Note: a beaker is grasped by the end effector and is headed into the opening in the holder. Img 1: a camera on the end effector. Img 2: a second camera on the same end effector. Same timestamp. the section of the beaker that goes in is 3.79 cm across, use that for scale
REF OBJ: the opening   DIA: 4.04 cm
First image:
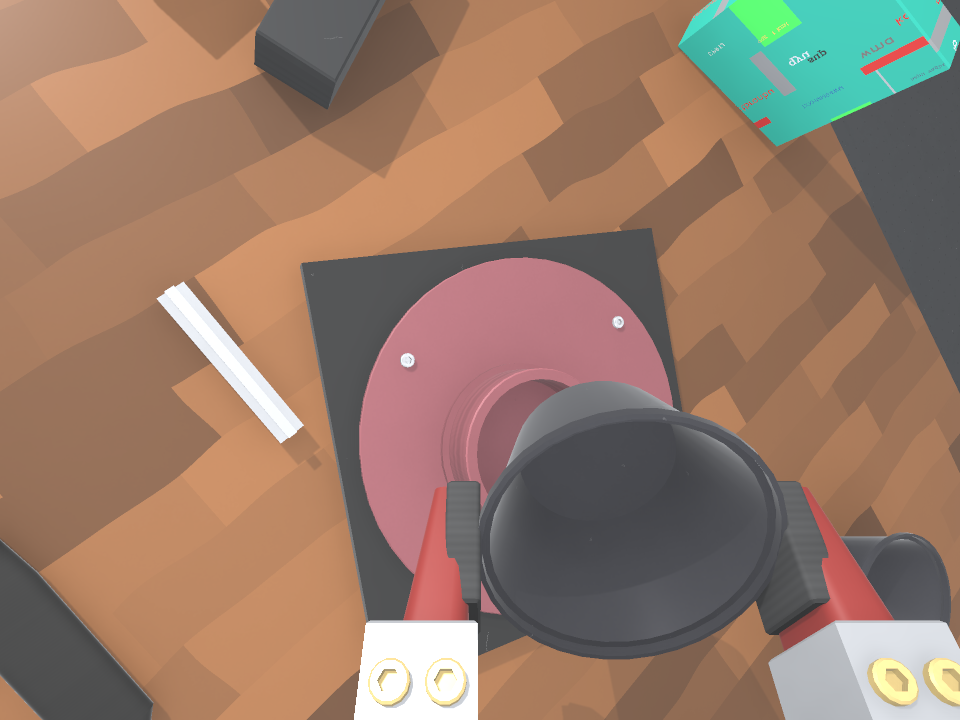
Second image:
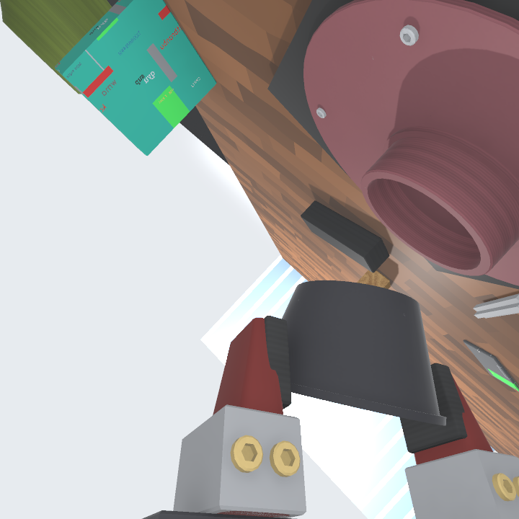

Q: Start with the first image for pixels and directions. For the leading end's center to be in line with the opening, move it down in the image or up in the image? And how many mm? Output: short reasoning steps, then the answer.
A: Leading end at (596, 455), opening at (542, 450)
Gap along the axis ≈ 29.9 mm
Pushed straight in, it lands at (534, 443)
Its miss has a component of 5.7 px up in the image
Scale that way ≈ 3.59 px/mm
Offset = 5.7 / 3.59 = 1.6 mm
Answer: 1.6 mm down
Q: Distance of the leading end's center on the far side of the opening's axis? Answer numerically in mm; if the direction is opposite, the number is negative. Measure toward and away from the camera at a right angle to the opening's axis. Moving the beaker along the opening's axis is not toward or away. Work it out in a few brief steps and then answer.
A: The first image: leading end at (596, 455), opening at (542, 450)
The second image: leading end at (354, 298), opening at (418, 225)
Let g be the gap along the axis, d the offset away from the first image's camera, and s the offset downward in the first image
s ≈ -1.6 mm
In the first image it looks 12.2 mm out along the axis: 0.5 g + 0.86 d + 0.01 s = 12.2
In the second image it looks 29.1 mm out along the axis: 0.93 g - 0.27 d - 0.23 s = 29.1
Solving: g = 30.0 mm, d = -3.2 mm
Answer: -3.2
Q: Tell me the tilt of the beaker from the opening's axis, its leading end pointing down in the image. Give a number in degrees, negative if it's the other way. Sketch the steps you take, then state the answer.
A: Leading end at (596, 455)
30 mm back along its center line: (628, 545)
If it were straight, that would be at (693, 474)
The difference has a component of 83.9 px down in the image
At about 5.63 px/mm, that's 83.9 / 5.63 = 14.9 mm
Its back end leans asin(14.9 / 30) = 30° that way, so its leading end points up in the image
Answer: -30
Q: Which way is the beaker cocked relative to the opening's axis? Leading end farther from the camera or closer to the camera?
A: Farther
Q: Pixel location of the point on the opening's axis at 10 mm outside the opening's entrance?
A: (561, 454)
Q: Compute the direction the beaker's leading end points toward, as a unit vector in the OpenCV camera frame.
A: [0.00, -0.39, 0.92]
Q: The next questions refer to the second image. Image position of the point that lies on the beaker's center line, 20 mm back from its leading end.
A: (346, 362)
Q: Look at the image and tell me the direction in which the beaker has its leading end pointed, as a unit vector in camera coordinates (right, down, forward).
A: [0.21, -0.94, 0.28]
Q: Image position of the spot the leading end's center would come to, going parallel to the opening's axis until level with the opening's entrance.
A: (418, 230)
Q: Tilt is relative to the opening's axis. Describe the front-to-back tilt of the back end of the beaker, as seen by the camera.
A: Leaning toward the camera
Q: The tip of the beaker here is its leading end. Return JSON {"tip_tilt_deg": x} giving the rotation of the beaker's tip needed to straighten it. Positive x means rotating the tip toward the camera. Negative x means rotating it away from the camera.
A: {"tip_tilt_deg": 9}
